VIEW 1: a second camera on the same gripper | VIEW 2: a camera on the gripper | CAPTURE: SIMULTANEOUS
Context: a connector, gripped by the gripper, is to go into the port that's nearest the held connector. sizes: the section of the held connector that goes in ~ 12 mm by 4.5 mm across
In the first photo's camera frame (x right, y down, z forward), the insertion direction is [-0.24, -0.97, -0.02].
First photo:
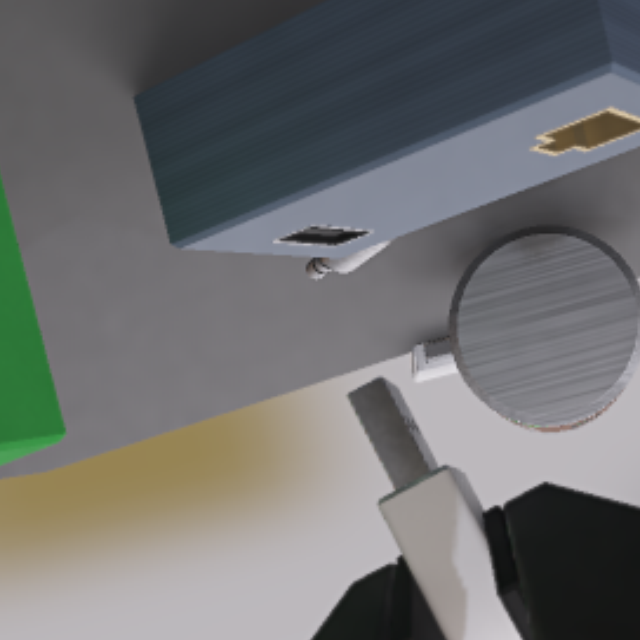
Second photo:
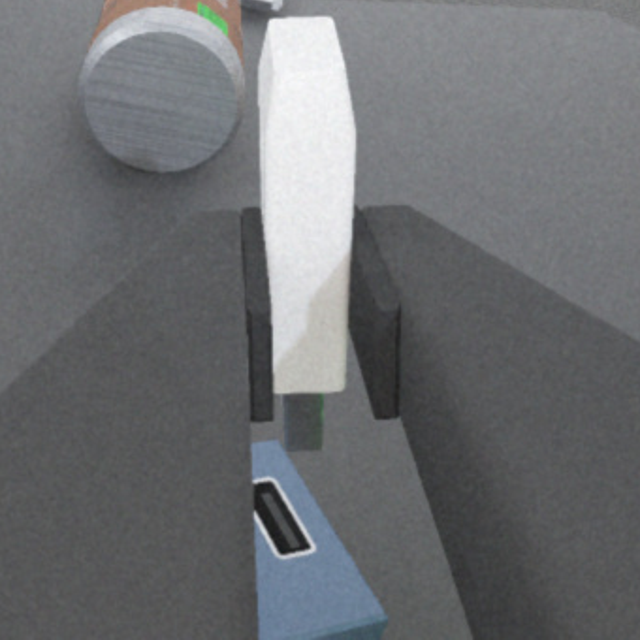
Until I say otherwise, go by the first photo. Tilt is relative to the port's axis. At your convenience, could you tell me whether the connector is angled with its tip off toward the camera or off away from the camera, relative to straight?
Away
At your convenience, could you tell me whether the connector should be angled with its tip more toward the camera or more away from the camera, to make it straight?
Toward
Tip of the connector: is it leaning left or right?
Left.
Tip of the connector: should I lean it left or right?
Right.
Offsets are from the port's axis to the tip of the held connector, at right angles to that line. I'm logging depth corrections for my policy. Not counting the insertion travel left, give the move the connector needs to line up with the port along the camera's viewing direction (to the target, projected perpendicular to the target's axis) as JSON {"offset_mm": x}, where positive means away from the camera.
{"offset_mm": 0.6}
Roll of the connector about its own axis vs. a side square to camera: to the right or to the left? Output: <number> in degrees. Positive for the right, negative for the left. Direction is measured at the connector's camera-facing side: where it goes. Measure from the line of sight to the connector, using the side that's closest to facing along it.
-6
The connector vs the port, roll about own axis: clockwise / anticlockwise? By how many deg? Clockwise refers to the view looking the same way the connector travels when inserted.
23 deg clockwise
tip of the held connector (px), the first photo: (372, 389)
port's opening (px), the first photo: (324, 236)
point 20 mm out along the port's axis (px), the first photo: (367, 408)
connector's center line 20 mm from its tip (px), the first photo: (453, 547)
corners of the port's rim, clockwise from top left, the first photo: (274, 240), (311, 226), (371, 231), (336, 245)
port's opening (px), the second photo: (275, 516)
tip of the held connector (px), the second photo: (300, 417)
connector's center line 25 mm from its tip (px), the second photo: (302, 255)
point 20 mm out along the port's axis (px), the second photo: (312, 405)
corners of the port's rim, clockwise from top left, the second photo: (240, 485), (272, 480), (313, 549), (279, 556)
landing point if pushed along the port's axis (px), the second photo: (268, 518)
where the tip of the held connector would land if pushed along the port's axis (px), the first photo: (333, 232)
